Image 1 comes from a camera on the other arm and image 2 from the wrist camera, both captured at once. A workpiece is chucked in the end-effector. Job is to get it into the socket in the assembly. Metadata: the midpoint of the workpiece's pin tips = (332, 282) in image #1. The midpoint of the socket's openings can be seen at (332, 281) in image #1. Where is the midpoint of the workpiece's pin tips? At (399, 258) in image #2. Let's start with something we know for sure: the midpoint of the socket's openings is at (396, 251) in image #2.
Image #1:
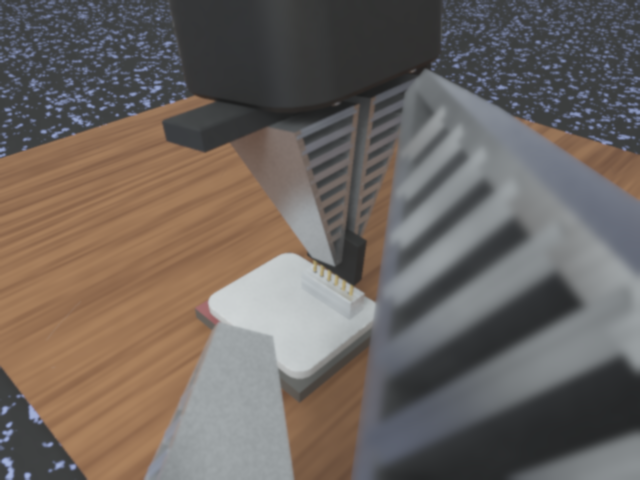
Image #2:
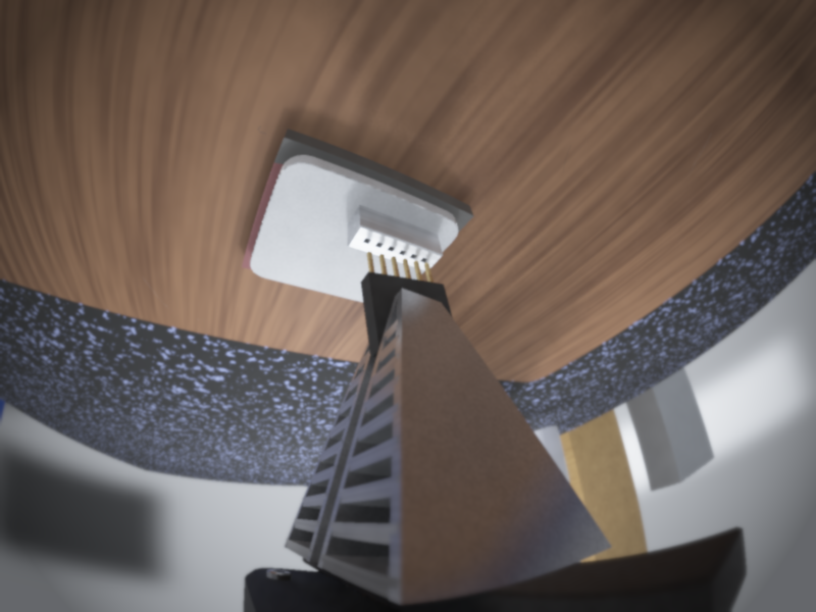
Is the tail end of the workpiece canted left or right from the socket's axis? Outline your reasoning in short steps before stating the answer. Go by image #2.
Leading end at (399, 258)
10 mm back along its center line: (405, 290)
If it were straight, that would be at (403, 288)
The difference has a component of 2.0 px right
At about 4.04 px/mm, that's 2.0 / 4.04 = 0.5 mm
Its tail end leans asin(0.5 / 10) = 3° that way, so its leading end points left
=> right
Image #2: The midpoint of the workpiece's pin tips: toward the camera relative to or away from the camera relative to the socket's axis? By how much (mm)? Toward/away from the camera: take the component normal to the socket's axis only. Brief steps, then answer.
Image #2: leading end at (399, 258), socket at (396, 251)
Image #1: leading end at (332, 282), socket at (332, 281)
Let g be the gap along the axis, d the offset away from image #2's camera, and s the offset to the right in image #2
s ≈ 0.3 mm
In image #2 it looks 2.0 mm out along the axis: 0.72 g + 0.69 d = 2.0
In image #1 it looks -0.2 mm out along the axis: 0.76 g - 0.64 d - 0.07 s = -0.2
Solving: g = 1.2 mm, d = 1.7 mm
=> away, 1.7 mm
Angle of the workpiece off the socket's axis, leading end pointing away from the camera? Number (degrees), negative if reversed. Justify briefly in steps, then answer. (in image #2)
Leading end at (399, 258)
10 mm back along its center line: (405, 290)
If it were straight, that would be at (403, 288)
The difference has a component of 2.9 px away from the camera
At about 2.43 px/mm, that's 2.9 / 2.43 = 1.2 mm
Its tail end leans asin(1.2 / 10) = 7° that way, so its leading end points toward the camera
=> -7
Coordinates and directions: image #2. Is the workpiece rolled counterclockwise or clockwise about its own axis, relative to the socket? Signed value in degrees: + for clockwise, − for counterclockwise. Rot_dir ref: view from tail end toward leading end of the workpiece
-3
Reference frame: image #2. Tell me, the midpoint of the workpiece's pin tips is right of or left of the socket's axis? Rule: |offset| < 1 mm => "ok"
ok
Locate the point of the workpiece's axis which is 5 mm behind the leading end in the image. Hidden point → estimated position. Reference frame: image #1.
(333, 273)
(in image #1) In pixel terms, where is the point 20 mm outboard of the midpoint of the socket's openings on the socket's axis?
(333, 238)
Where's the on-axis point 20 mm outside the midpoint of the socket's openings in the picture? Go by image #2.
(405, 314)
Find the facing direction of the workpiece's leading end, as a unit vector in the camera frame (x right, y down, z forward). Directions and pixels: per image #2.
[-0.17, -0.87, 0.46]
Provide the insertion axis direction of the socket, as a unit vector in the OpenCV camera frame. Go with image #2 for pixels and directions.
[-0.12, -0.82, 0.56]
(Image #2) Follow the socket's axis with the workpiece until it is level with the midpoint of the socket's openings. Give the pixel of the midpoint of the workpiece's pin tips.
(398, 255)
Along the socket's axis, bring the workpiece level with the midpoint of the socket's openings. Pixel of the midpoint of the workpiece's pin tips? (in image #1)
(332, 284)
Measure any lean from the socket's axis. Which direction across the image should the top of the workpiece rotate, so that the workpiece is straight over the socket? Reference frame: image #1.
Left
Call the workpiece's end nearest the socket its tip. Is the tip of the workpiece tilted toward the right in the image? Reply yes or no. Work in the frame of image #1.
no
